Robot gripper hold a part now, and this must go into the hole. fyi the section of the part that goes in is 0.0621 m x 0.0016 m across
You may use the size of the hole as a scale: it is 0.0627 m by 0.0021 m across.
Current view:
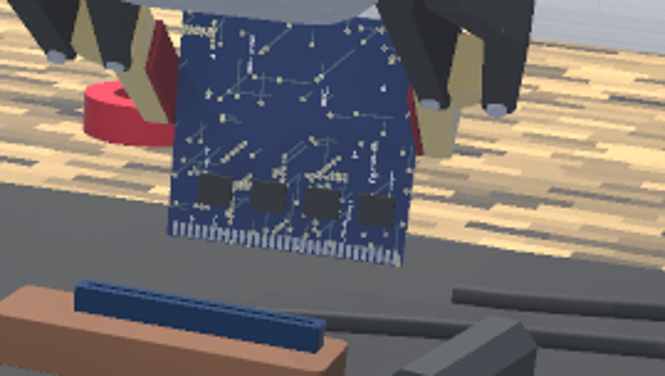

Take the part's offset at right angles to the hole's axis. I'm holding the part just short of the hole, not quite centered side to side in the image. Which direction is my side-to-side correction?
Leftward.

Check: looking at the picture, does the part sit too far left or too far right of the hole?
Too far right

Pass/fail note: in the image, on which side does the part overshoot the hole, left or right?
Right
